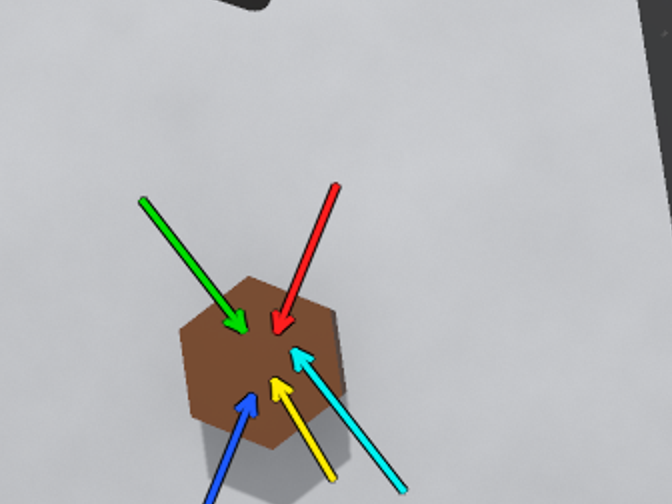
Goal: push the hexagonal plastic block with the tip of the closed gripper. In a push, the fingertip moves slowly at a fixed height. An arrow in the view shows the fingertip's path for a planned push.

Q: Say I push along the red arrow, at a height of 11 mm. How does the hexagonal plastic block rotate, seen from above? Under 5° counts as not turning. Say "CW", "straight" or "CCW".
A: straight
